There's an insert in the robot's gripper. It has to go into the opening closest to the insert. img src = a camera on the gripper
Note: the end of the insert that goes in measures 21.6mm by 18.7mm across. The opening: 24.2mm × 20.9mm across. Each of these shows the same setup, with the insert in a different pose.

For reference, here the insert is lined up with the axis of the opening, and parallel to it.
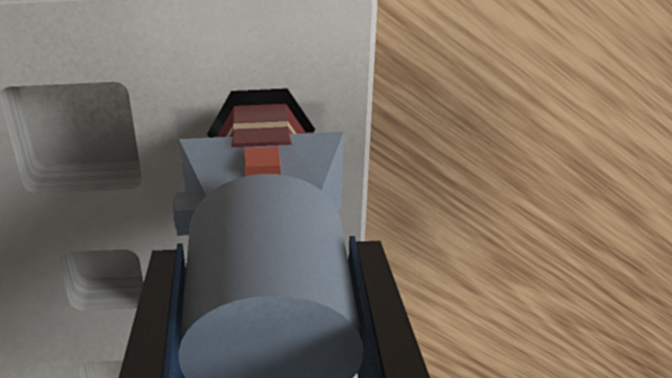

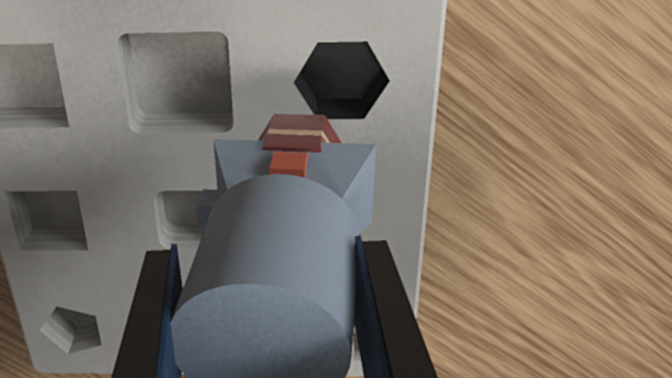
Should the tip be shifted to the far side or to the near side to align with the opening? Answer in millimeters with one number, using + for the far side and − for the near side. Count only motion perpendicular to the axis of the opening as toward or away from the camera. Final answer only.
-1.7

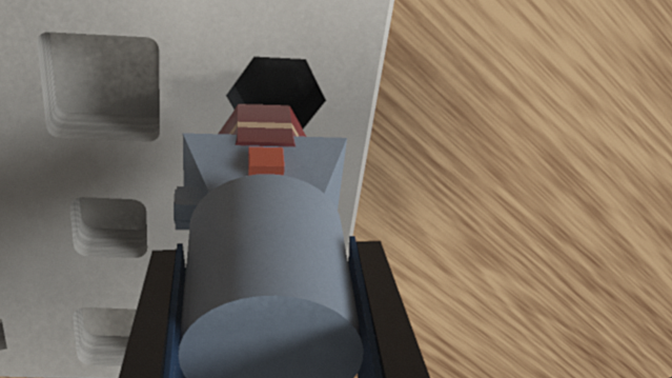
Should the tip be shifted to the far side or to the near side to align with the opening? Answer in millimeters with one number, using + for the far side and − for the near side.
0.8

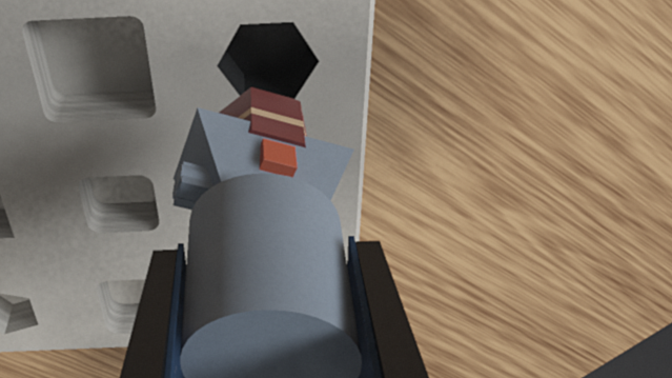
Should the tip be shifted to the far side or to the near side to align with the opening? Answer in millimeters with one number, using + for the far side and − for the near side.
-1.6

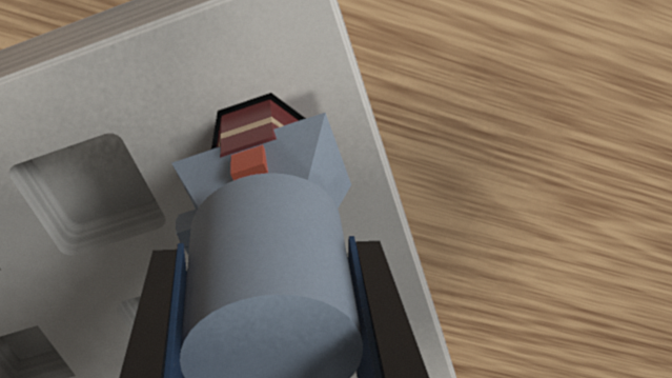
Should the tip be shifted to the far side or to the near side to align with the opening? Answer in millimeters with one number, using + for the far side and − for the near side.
0.1
